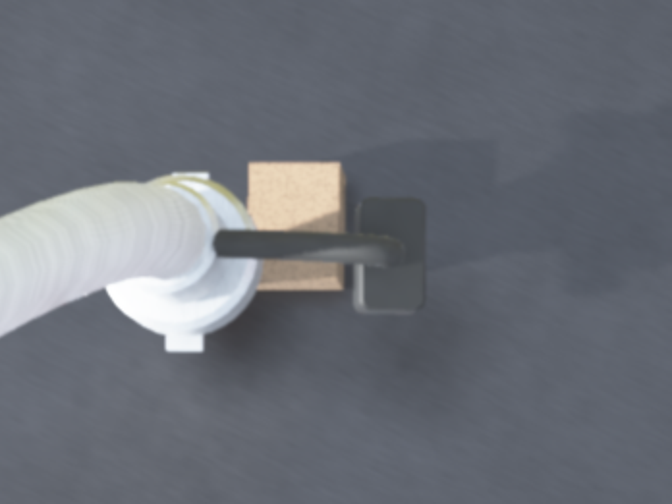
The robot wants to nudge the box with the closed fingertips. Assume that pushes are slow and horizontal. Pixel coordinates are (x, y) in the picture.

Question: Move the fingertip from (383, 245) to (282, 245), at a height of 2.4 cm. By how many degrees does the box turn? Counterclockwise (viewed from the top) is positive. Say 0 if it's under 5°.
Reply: -31
